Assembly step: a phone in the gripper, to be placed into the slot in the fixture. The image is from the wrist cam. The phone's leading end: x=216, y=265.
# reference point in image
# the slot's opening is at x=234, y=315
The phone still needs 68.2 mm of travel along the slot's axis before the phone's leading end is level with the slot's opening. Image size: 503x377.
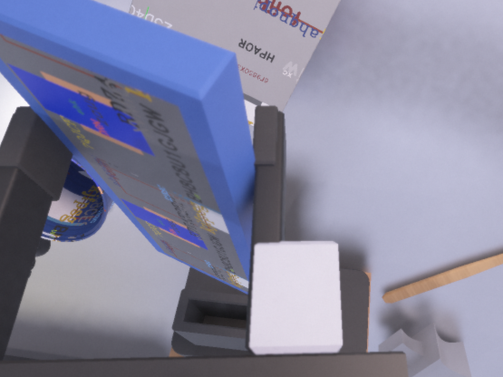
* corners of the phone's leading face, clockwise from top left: x=171, y=233, x=274, y=281, x=265, y=300, x=160, y=250
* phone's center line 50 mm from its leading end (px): x=191, y=221
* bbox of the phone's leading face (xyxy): [160, 233, 274, 300]
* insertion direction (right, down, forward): [-0.03, 0.53, 0.85]
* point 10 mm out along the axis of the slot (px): x=231, y=311
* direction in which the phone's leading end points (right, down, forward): [-0.04, 0.52, 0.85]
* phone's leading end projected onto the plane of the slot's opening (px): x=237, y=301
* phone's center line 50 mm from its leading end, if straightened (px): x=190, y=221
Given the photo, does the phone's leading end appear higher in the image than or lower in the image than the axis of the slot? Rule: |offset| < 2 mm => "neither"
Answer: higher
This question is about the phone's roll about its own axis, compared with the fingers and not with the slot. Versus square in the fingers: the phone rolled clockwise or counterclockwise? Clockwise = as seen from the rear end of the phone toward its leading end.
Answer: clockwise
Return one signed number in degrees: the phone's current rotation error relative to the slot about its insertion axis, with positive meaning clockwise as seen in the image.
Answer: 18
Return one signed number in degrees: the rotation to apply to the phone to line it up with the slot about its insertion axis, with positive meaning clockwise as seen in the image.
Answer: -18
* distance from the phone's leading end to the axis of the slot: 7.1 mm
